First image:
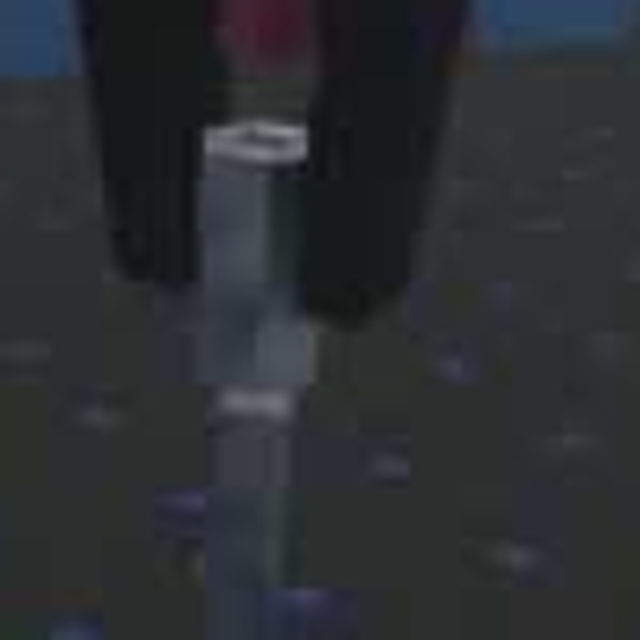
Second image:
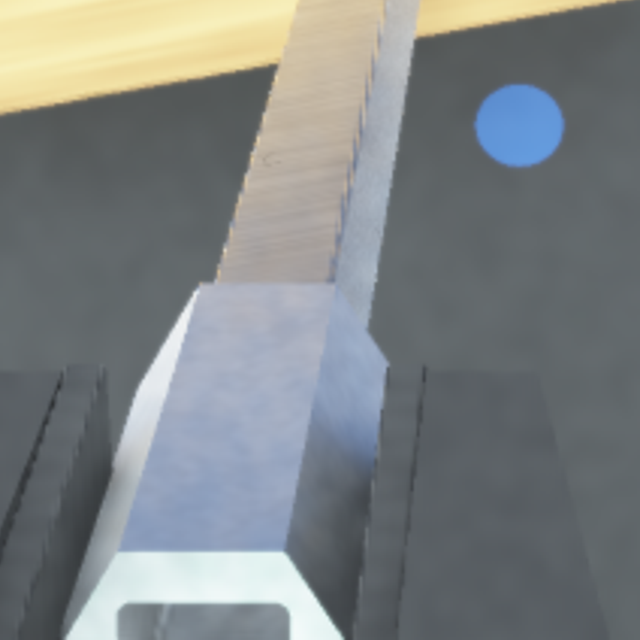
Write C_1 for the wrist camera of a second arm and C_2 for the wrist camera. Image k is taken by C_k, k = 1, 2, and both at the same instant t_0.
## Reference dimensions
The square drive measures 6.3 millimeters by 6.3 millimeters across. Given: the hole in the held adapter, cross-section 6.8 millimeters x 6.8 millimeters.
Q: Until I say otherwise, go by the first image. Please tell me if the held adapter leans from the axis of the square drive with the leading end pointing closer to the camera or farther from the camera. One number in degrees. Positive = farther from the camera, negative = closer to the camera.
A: 0
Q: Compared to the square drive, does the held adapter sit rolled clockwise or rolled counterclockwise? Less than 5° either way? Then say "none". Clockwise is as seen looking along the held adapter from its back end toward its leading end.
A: Clockwise
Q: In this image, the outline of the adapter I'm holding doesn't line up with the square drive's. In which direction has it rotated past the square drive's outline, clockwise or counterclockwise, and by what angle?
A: Clockwise, 11°.
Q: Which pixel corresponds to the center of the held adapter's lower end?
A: [252, 373]
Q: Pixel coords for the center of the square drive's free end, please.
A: [252, 398]
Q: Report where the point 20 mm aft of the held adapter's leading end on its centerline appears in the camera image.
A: [263, 169]
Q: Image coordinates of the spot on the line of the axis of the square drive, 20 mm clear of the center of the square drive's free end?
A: [263, 196]
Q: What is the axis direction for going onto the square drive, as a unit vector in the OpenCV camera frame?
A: [-0.01, 0.95, 0.30]
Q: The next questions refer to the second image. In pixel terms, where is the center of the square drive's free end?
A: [279, 360]
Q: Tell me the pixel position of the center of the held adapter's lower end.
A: [272, 387]
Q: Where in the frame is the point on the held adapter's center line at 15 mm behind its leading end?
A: [231, 566]
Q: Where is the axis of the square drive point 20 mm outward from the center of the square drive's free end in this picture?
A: [225, 599]
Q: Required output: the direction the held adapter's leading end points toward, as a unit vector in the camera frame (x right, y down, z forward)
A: [0.00, -0.24, 0.97]
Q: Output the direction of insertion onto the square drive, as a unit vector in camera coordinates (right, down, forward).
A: [0.00, -0.24, 0.97]
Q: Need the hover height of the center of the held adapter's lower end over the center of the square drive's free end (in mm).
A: 2.6 mm
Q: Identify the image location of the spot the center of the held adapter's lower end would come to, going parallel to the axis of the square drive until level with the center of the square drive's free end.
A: [278, 360]
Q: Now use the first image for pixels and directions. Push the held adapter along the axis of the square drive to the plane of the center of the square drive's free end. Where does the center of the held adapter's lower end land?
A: [251, 398]
